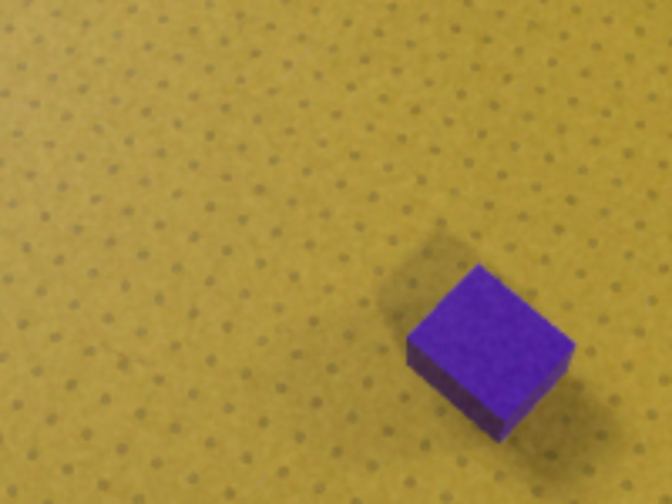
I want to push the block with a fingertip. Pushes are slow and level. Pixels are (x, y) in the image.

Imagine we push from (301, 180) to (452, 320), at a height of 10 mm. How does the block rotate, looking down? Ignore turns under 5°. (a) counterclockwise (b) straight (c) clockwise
b
